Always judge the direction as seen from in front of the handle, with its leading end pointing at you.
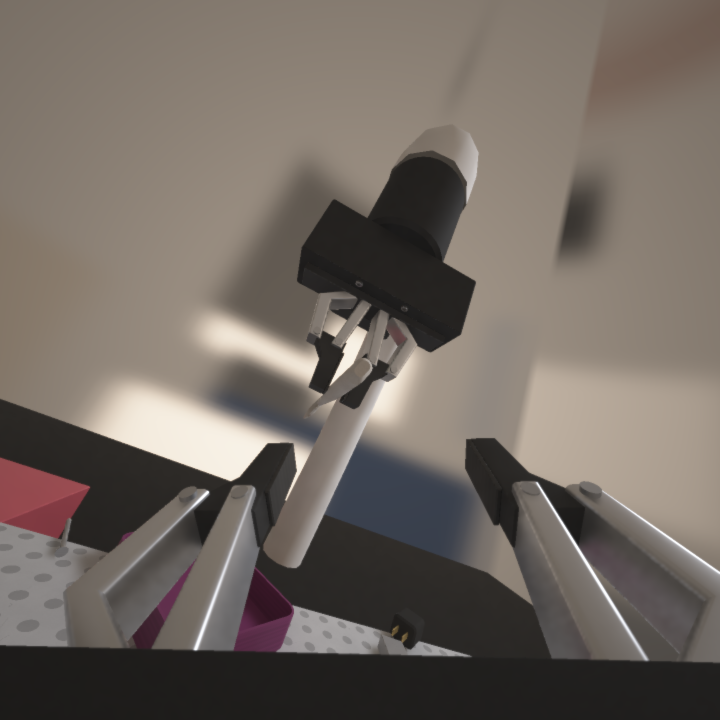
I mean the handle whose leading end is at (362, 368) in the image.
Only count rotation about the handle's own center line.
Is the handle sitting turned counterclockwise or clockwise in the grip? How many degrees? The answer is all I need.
18.4° clockwise
